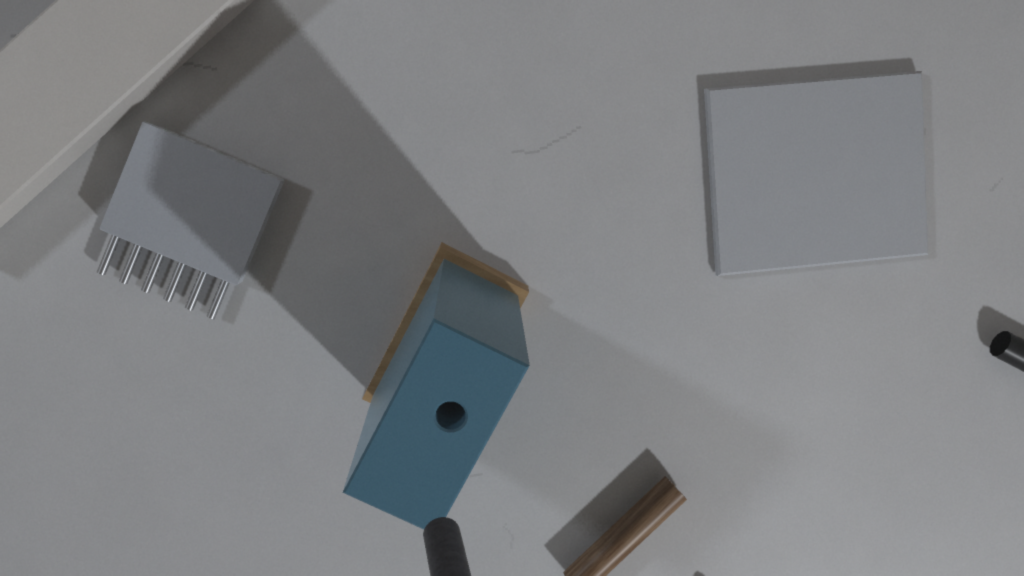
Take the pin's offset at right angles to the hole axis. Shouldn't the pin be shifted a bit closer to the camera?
Yes

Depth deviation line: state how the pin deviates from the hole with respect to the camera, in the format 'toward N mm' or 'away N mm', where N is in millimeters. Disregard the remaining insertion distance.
away 0.9 mm

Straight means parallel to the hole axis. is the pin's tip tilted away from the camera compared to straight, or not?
no

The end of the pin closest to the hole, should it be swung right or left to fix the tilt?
It should be swung right.

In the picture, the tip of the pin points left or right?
left
